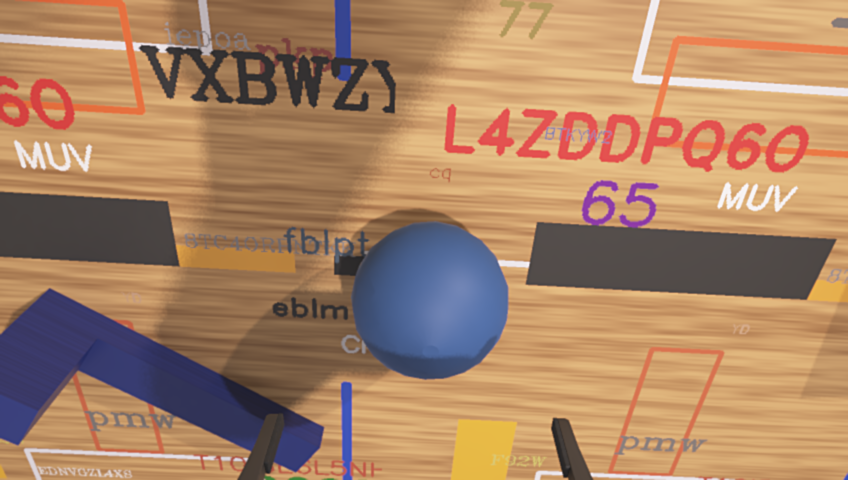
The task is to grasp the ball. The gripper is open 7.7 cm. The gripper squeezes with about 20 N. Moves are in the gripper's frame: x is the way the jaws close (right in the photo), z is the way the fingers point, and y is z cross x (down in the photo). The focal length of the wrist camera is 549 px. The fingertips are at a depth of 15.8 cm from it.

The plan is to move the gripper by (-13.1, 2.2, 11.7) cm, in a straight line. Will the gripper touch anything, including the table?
Yes.

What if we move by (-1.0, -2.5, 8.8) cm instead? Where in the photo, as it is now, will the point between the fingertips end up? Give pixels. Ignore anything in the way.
(396, 208)

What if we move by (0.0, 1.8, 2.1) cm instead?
(418, 409)
